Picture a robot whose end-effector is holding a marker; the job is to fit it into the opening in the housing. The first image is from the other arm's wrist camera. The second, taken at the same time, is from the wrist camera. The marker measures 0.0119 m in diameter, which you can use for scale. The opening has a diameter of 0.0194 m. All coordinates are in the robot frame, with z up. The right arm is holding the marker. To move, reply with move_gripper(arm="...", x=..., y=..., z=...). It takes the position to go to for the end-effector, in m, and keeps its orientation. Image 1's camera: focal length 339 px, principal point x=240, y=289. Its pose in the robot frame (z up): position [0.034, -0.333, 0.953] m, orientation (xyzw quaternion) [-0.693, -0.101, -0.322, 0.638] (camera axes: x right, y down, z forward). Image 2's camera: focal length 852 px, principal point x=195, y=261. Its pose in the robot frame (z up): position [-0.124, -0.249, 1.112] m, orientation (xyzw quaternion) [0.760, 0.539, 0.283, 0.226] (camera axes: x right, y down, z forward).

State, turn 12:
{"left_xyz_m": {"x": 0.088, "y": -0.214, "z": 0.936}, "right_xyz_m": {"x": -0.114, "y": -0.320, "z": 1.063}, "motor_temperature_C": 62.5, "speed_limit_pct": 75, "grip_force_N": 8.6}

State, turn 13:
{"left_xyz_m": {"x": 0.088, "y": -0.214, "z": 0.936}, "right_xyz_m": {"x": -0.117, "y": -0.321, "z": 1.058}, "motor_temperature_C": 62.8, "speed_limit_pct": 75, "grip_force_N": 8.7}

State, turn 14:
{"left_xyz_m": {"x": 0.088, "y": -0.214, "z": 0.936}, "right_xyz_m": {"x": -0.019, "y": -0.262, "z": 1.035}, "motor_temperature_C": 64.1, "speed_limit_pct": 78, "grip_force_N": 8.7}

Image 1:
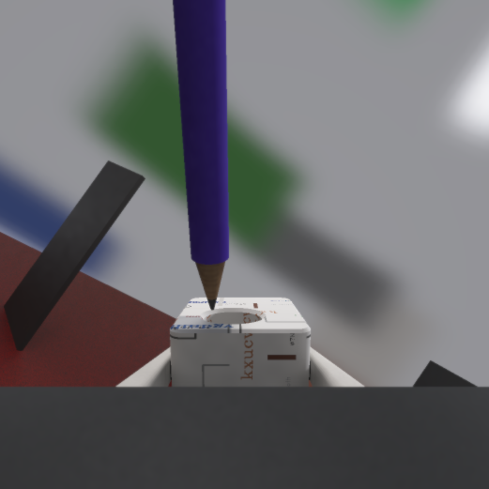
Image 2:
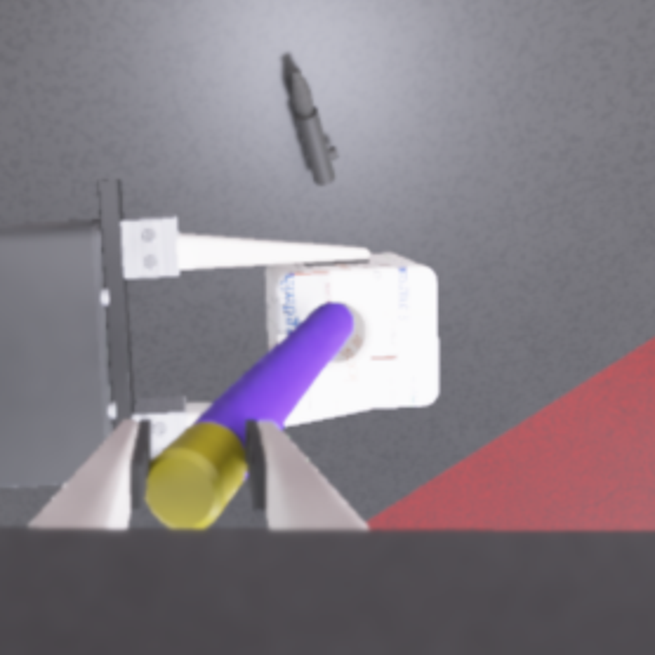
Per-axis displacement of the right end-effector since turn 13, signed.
{"x": 0.098, "y": 0.059, "z": -0.023}

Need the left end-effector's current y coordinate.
-0.214 m

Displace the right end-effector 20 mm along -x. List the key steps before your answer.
Now at {"x": -0.019, "y": -0.262, "z": 1.035}
Move by {"x": -0.020, "y": 0.000, "z": 0.000}
x: -0.019 - 0.020 = -0.039
y: -0.262 + 0.000 = -0.262
z: 1.035 + 0.000 = 1.035
=> move_gripper(arm="right", x=-0.039, y=-0.262, z=1.035)
